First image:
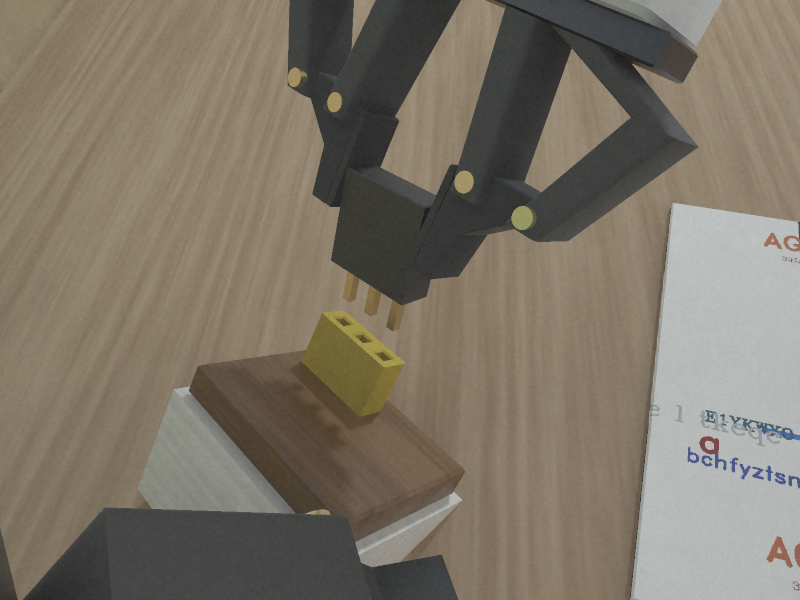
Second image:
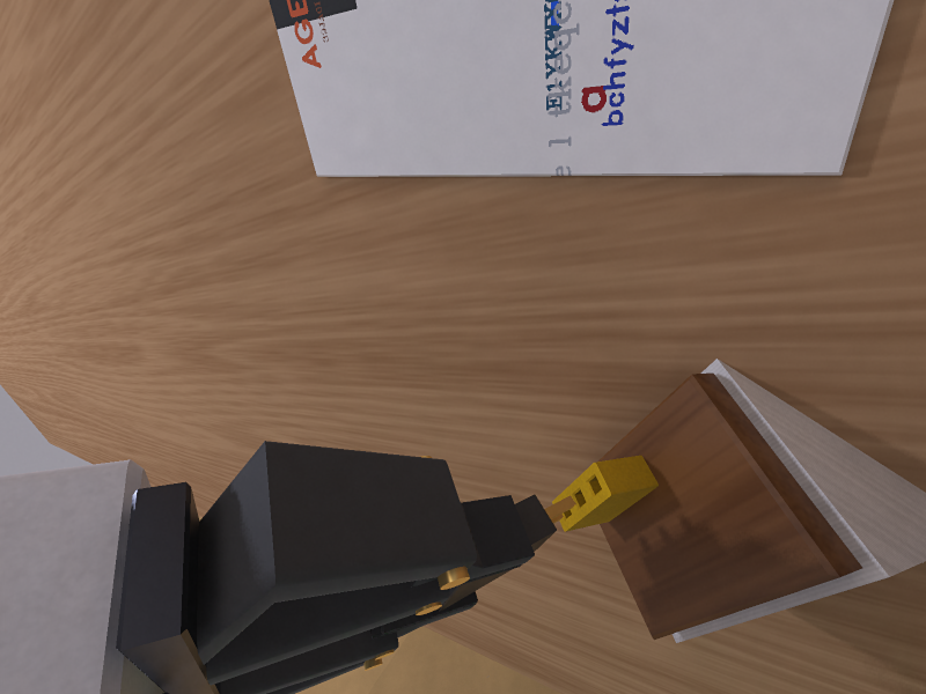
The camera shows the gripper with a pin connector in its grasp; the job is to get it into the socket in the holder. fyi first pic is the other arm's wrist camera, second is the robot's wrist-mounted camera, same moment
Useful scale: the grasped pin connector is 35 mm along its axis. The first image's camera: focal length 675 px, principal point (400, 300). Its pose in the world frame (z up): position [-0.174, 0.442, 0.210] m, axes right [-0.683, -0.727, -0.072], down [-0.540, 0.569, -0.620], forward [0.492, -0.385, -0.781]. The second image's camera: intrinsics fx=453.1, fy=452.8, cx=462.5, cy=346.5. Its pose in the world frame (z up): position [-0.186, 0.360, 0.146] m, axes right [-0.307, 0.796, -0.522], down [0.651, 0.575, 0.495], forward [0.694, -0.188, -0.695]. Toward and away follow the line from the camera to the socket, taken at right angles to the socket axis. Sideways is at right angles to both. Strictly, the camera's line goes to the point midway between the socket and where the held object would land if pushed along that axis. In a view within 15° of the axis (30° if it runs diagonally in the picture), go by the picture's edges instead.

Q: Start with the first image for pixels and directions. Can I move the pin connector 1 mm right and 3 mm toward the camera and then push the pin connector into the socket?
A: No. That move goes the wrong way. Swing the pin connector's tail end 11 degrees right and 7 degrees away from the camera, pivoting on its tip. Shift the pin connector 1 mm right and 3 mm away from the camera. Then push it straight in.
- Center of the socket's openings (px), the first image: (363, 337)
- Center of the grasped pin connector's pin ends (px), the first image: (370, 313)
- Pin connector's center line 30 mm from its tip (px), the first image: (393, 204)
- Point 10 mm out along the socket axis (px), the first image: (377, 305)
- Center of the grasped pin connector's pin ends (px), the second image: (559, 514)
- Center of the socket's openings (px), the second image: (579, 498)
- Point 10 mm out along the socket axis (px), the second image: (548, 504)
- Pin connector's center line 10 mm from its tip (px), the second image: (528, 530)
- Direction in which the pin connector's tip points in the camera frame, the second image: [0.85, -0.24, 0.46]
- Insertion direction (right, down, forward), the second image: [0.91, -0.02, 0.42]
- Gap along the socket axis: 9 mm
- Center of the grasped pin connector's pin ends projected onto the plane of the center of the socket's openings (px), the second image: (585, 508)
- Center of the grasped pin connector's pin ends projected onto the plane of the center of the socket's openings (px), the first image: (357, 340)

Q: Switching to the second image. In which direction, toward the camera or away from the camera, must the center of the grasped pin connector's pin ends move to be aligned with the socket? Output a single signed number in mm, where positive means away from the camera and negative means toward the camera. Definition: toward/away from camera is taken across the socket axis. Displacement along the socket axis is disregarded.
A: 2
